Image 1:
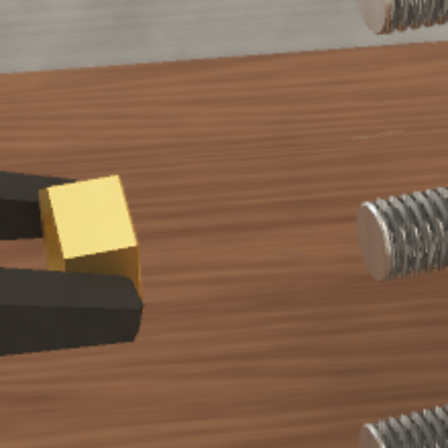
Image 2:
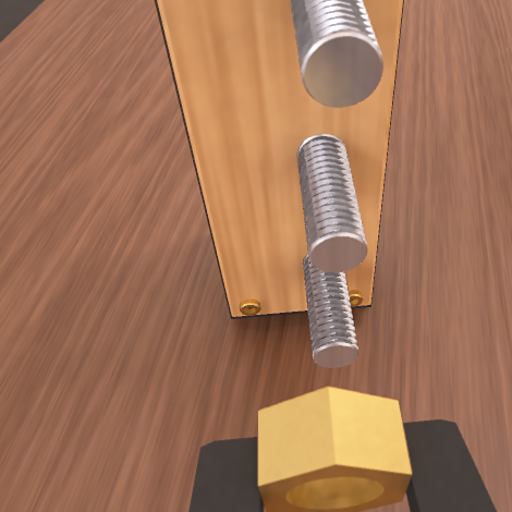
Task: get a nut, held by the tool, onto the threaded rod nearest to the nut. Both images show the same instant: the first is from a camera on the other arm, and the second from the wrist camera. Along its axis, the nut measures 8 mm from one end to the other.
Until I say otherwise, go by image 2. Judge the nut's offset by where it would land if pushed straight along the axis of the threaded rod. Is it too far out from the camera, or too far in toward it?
Too far in toward the camera, 3.7 mm.
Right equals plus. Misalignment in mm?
-4.6 mm
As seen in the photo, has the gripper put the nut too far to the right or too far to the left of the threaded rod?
It has put it too far to the left.
